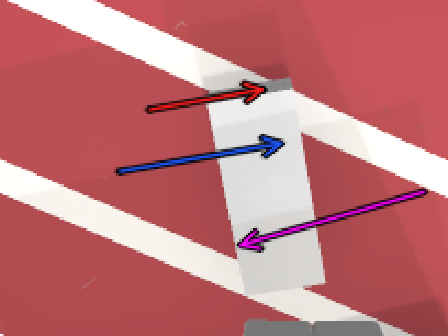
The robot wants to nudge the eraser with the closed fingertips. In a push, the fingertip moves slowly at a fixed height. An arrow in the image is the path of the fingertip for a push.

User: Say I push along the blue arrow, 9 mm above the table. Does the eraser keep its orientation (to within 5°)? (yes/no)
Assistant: no
